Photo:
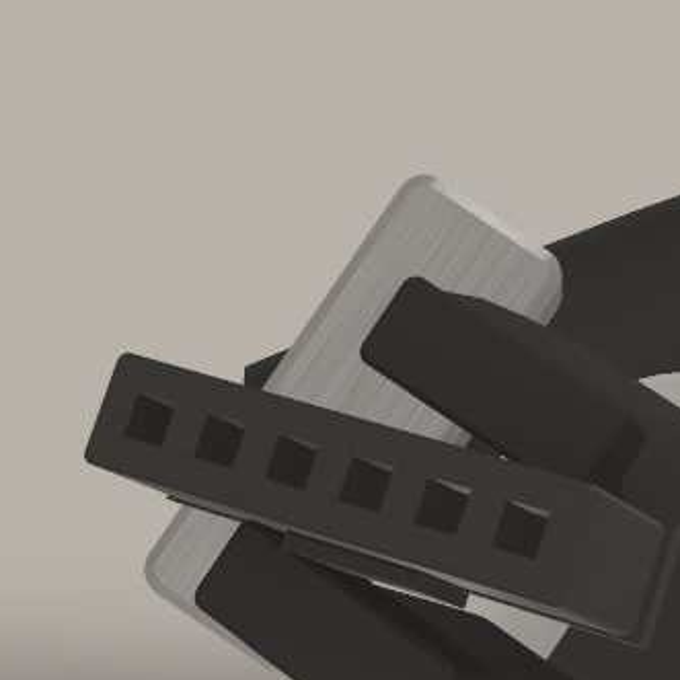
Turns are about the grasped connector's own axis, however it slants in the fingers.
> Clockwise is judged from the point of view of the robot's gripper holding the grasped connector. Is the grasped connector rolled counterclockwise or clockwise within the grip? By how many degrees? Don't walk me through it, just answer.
16° clockwise

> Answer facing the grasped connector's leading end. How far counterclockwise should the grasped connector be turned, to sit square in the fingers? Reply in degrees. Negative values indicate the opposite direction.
-16
